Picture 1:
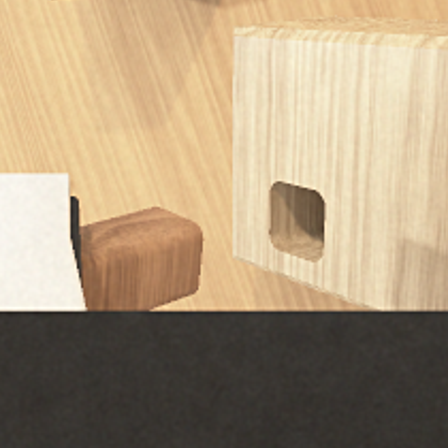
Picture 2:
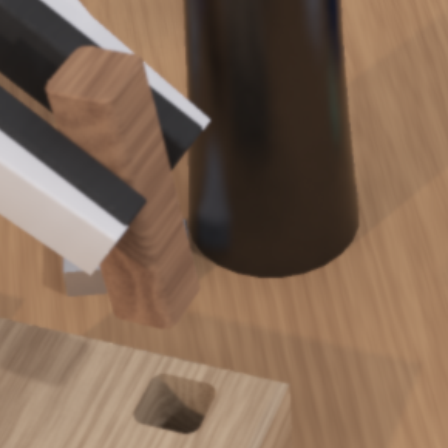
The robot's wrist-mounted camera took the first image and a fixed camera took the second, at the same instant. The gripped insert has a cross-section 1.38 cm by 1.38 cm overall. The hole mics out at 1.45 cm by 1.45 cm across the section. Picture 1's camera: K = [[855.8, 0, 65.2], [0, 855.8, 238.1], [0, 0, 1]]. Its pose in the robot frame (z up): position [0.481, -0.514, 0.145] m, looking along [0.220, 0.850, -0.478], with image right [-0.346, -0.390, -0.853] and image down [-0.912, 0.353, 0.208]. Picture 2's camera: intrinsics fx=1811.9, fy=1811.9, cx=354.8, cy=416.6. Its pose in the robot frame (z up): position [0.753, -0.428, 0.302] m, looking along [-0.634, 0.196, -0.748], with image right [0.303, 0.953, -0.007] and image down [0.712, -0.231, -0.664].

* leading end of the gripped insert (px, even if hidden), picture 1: (174, 249)
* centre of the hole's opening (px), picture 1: (296, 221)
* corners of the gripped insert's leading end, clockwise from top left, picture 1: (152, 205), (204, 227), (197, 295), (147, 270)
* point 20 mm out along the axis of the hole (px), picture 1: (217, 242)
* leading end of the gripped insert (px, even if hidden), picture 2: (157, 301)
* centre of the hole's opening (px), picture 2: (174, 403)
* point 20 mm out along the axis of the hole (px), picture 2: (166, 335)
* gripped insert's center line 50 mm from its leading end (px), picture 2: (99, 92)
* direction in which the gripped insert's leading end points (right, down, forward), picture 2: [0.12, 0.67, 0.73]
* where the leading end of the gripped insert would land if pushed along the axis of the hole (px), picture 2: (170, 407)
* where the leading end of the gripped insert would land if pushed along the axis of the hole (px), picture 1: (298, 216)
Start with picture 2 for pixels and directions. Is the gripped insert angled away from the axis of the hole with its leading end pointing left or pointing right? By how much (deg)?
right, 6.2°
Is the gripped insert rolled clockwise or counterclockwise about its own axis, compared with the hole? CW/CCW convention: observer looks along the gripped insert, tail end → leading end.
clockwise
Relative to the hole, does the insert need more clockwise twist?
No.
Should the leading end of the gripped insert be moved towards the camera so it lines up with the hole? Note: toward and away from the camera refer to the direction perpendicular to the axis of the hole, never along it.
no
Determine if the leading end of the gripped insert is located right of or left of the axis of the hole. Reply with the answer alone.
left
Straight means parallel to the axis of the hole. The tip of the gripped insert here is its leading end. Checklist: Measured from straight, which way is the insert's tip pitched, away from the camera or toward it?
The tip is pitched 2.0° toward the camera.
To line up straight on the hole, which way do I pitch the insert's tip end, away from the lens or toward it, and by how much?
Away from the lens, 2.0°
